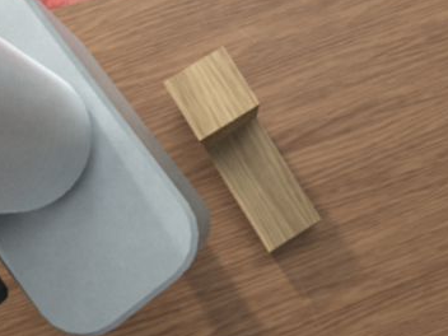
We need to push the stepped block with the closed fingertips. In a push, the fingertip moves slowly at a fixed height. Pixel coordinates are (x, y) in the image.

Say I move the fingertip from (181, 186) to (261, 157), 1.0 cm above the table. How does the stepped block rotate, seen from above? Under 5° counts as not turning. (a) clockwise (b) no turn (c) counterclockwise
c
